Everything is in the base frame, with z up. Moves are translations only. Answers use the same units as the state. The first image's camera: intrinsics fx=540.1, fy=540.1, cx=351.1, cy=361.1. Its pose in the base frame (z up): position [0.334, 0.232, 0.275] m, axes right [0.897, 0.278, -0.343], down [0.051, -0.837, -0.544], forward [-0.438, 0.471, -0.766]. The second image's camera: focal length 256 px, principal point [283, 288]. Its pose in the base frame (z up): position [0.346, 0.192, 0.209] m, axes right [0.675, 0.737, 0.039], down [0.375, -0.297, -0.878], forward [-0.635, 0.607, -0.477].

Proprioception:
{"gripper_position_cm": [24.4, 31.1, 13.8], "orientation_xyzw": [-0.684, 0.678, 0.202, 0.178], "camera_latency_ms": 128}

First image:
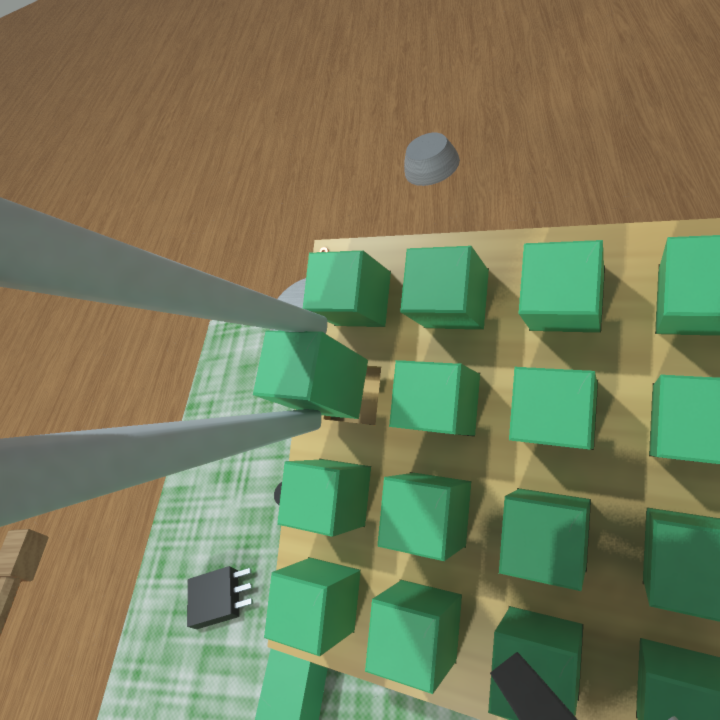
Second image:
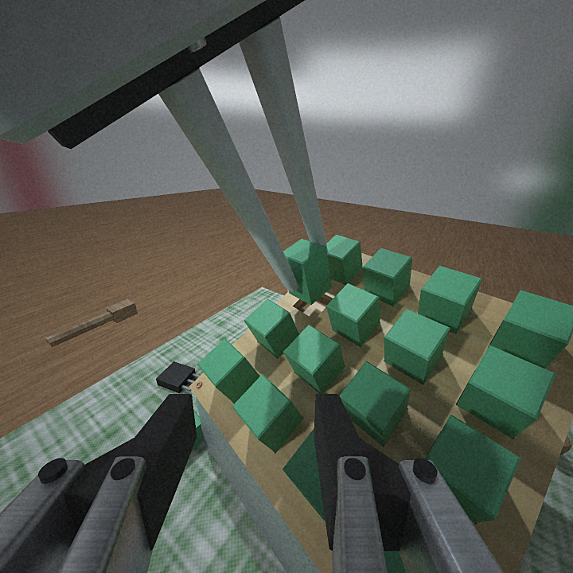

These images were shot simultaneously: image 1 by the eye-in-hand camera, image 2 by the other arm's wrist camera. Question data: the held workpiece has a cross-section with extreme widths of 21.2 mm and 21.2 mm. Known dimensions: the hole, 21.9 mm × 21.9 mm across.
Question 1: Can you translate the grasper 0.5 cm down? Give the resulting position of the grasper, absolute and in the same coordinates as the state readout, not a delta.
[24.4, 31.1, 13.3]
